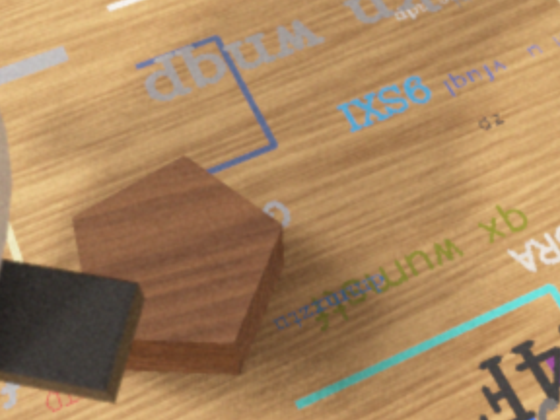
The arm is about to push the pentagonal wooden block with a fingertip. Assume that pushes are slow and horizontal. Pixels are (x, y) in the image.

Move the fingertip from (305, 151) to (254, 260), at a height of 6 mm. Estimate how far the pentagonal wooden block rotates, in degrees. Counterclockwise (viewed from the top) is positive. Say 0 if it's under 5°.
-6
